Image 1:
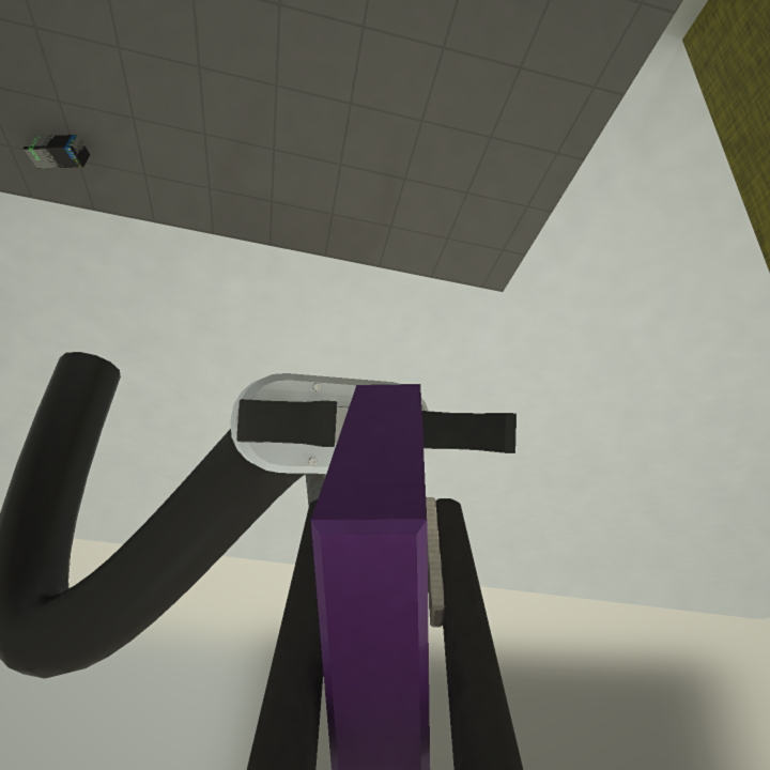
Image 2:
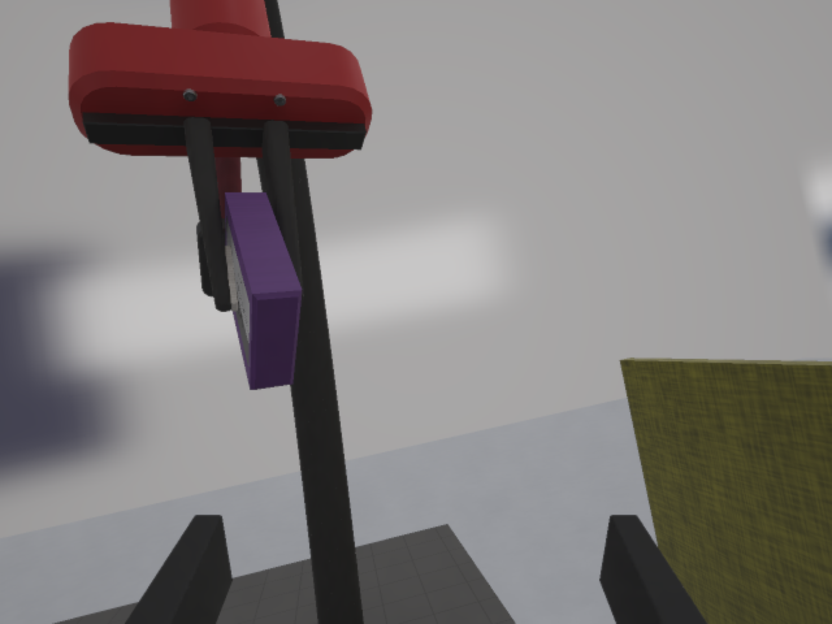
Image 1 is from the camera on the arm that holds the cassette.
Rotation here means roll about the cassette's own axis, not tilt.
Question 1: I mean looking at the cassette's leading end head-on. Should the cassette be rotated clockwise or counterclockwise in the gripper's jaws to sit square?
counterclockwise
